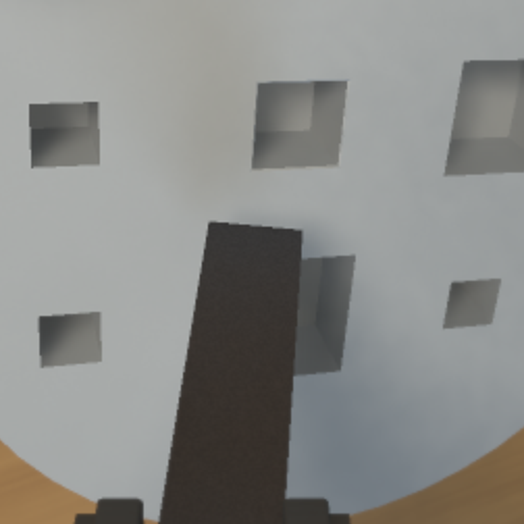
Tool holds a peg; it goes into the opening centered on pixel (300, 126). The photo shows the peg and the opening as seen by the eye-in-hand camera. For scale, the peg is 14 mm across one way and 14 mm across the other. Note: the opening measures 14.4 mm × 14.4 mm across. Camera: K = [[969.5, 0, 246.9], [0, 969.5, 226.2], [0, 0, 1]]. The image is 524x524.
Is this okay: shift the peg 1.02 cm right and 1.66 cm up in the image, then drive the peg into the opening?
No. Swing the peg's tail end 19 deg right and 15 deg up in the image, pivoting on its tip. Twist it 2 deg clockwise, as seen from its tail end. Then make that move, and guide it straight in.
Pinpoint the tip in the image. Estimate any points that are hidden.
(253, 258)
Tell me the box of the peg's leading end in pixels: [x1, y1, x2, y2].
[206, 221, 302, 294]
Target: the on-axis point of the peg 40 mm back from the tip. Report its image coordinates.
(227, 488)
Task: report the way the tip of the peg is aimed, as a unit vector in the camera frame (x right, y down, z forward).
[0.09, -0.68, 0.73]
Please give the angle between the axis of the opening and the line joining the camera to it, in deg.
28 deg
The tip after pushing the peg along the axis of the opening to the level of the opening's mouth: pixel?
(237, 226)
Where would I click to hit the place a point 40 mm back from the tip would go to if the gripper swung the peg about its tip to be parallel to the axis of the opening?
(338, 425)
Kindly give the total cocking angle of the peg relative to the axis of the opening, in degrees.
24 deg
